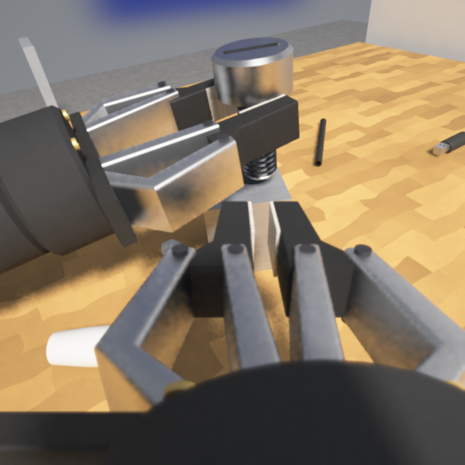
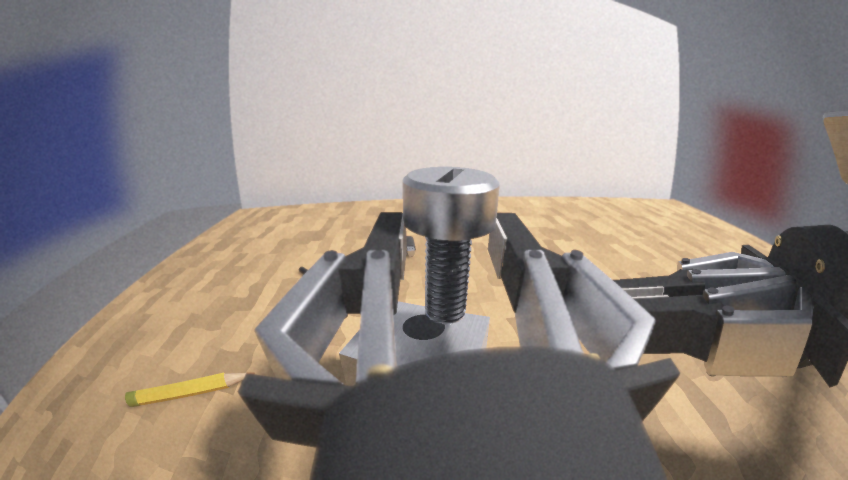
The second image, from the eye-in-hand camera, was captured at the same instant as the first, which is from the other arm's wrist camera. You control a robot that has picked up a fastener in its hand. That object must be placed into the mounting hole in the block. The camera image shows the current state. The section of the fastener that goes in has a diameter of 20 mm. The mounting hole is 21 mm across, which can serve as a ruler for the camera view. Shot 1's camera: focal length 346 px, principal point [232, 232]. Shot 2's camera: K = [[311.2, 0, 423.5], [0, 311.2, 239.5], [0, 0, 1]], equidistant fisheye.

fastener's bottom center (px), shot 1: [260, 171]
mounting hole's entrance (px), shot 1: [252, 175]
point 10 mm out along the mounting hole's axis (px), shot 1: [251, 161]
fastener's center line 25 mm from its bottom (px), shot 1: [257, 131]
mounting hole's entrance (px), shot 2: [423, 326]
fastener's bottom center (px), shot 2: [445, 312]
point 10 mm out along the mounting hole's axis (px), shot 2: [423, 310]
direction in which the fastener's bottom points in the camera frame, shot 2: [-0.01, 0.91, 0.42]
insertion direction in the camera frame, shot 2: [0.02, 0.93, 0.37]
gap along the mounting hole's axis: 0.0081 m
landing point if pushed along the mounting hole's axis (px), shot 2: [444, 325]
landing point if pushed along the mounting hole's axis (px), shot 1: [260, 182]
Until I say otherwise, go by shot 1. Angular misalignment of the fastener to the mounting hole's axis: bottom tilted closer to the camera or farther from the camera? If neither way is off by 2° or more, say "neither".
farther
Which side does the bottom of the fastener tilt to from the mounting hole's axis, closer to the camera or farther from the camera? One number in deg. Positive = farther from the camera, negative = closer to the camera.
+3
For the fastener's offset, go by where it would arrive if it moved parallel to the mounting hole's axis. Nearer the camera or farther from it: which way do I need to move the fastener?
Farther from it.
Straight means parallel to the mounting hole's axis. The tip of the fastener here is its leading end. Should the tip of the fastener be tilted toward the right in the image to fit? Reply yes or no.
no
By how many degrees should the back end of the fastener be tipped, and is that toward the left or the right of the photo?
2°, toward the right.
